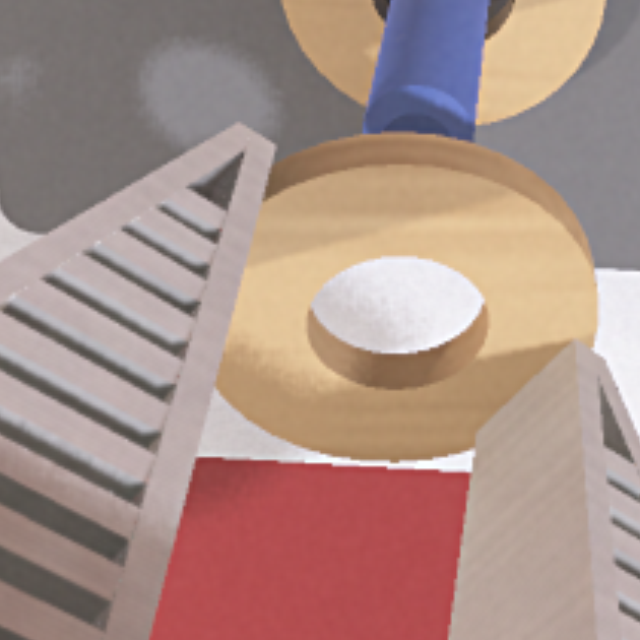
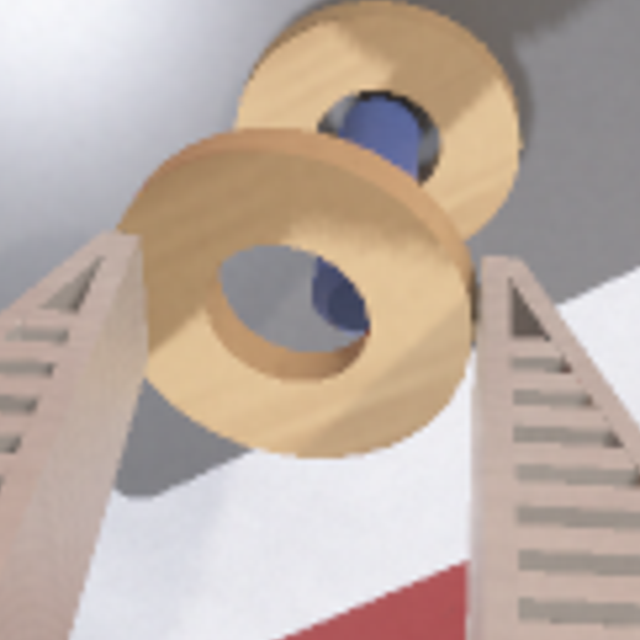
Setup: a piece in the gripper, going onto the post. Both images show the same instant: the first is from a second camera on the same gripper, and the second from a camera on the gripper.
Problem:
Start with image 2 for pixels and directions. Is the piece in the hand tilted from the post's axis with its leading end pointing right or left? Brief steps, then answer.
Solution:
Leading end at (299, 287)
10 mm back along its center line: (273, 347)
If it were straight, that would be at (287, 350)
The difference has a component of 14.9 px left
At about 10.62 px/mm, that's 14.9 / 10.62 = 1.4 mm
Its back end leans asin(1.4 / 10) = 8° that way, so its leading end points right
Final answer: Right

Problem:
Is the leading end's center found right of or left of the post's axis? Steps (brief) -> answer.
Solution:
Leading end at (299, 287), post at (357, 306)
Gap along the axis ≈ 9.1 mm
Pushed straight on, it lands at (309, 235)
Its miss has a component of 58.5 px left
Scale that way ≈ 9.32 px/mm
Offset = 58.5 / 9.32 = 6.3 mm
Final answer: Left

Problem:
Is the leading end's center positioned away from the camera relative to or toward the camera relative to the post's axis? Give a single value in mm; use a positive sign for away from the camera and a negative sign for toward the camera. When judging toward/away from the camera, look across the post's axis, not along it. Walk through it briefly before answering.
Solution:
Image 2: leading end at (299, 287), post at (357, 306)
Image 1: leading end at (397, 289), post at (416, 144)
Let g be the gap along the axis, d the offset away from image 2's camera, and s the offset to the right in image 2
s ≈ -6.3 mm
In image 2 it looks -1.2 mm out along the axis: 0.61 g + 0.79 d + 0.03 s = -1.2
In image 1 it looks 13.6 mm out along the axis: 0.53 g - 0.7 d - 0.48 s = 13.6
Solving: g = 9.0 mm, d = -8.3 mm
Final answer: -8.3

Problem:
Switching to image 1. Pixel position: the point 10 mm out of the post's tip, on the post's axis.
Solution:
(406, 203)

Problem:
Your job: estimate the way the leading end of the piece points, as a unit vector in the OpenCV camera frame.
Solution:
[-0.10, -0.63, 0.77]

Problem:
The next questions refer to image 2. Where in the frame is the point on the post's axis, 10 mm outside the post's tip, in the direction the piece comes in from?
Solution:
(349, 365)

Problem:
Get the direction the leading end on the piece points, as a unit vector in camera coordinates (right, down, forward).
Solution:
[0.14, -0.54, 0.83]

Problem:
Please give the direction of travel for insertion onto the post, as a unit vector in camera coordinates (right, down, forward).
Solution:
[0.00, -0.56, 0.83]

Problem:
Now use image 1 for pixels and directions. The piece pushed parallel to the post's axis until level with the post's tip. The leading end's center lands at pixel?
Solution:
(406, 234)

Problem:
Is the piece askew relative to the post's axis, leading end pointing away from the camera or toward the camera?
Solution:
Toward

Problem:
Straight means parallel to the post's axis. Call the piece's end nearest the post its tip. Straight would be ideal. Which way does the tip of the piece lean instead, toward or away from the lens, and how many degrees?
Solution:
Toward the lens, 4°
